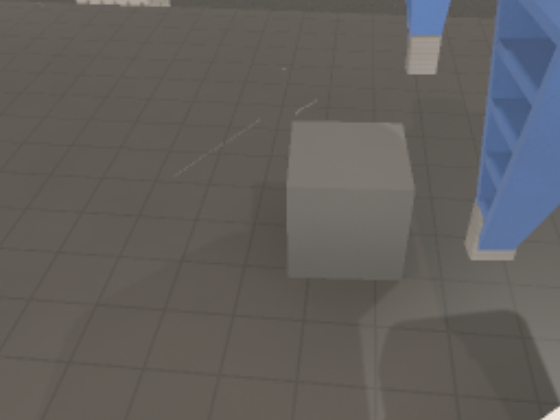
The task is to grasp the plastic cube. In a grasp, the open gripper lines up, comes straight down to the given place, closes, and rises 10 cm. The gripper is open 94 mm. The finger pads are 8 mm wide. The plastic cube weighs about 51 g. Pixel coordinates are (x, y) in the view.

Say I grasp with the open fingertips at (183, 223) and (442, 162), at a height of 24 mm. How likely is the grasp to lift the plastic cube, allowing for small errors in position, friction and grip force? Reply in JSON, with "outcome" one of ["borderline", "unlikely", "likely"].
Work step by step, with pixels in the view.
Way in: clear.
The fingers overlap it by 14 mm from their tips.
Width at the pads: 42 mm
Once gripped, the pads press on it about 15° from head-on.
Weight: about 51 g
Center of mass: (345, 199), 2 mm horizontally from the middle of where it's gripped
The pads can hold that.
Answer: {"outcome": "likely"}
